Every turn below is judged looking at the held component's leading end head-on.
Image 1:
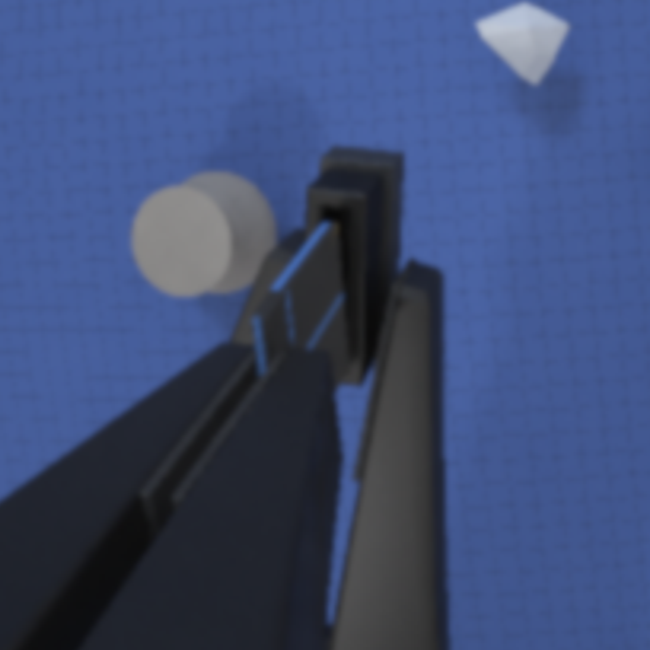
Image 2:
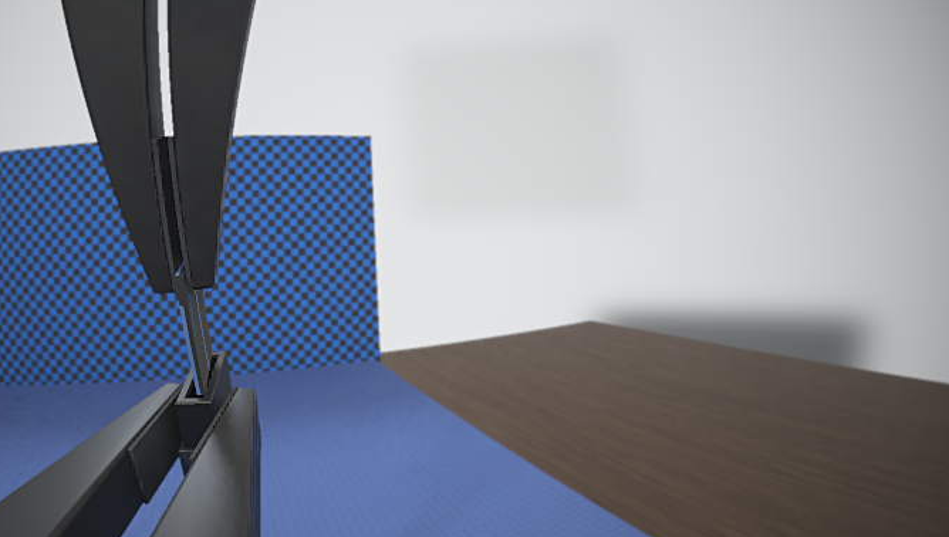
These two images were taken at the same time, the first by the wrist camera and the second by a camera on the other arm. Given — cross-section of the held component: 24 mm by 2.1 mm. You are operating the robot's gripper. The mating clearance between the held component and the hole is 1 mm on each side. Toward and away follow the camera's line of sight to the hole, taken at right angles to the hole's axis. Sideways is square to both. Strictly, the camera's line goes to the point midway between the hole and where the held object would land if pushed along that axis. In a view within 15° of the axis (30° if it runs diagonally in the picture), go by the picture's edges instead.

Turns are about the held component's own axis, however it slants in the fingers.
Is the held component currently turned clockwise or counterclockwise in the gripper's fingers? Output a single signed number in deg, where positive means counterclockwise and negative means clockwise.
1
